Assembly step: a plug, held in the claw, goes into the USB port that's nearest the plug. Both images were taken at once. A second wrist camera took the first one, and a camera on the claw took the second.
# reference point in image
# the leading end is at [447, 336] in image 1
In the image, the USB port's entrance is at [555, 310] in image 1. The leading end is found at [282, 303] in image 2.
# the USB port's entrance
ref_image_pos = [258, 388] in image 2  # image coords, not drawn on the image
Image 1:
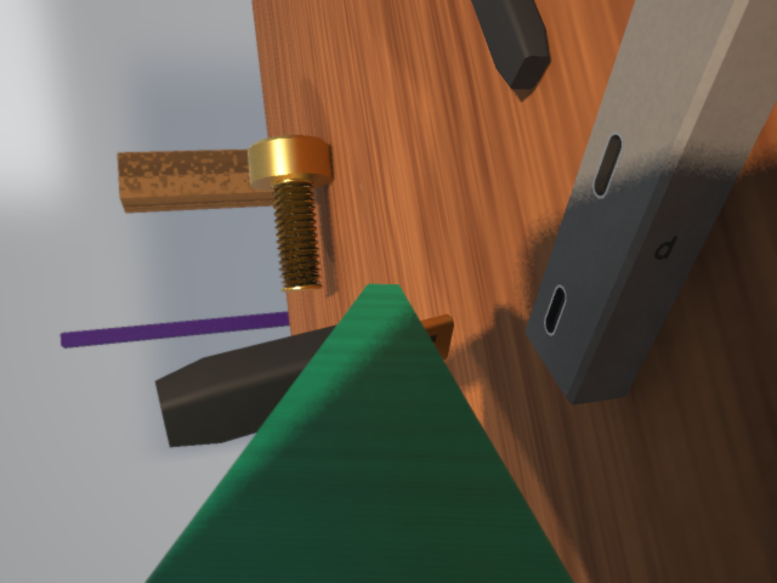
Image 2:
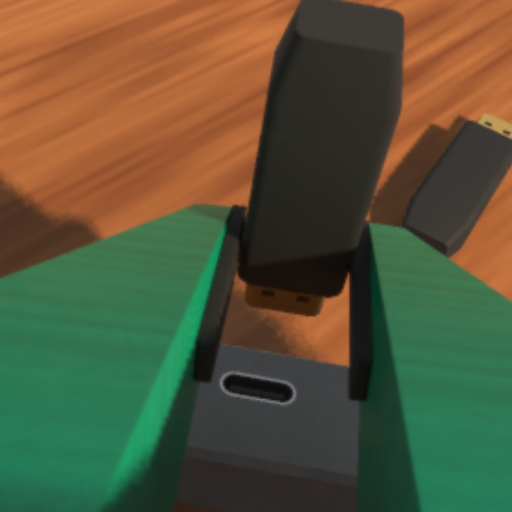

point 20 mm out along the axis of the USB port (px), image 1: [433, 323]
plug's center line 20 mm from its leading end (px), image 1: [315, 372]
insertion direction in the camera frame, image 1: [0.96, -0.08, 0.27]
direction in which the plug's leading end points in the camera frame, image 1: [0.91, -0.21, 0.37]
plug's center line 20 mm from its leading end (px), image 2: [311, 185]
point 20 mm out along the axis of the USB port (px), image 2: [288, 276]
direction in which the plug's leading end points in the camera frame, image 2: [-0.14, 0.66, 0.74]
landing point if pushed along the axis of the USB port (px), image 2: [254, 408]
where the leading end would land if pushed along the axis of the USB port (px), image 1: [563, 323]
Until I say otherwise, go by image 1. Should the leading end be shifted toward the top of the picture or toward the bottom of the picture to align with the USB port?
up
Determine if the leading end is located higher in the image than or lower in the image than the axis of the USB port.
lower
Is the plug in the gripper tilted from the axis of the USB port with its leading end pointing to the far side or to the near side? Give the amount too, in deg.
5.4° to the far side
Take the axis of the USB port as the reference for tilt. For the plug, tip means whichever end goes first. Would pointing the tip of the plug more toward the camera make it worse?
No
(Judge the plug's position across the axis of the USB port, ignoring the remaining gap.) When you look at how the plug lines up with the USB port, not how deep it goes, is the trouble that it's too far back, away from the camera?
No
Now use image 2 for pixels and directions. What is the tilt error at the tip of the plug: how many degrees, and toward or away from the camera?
9.4° away from the camera
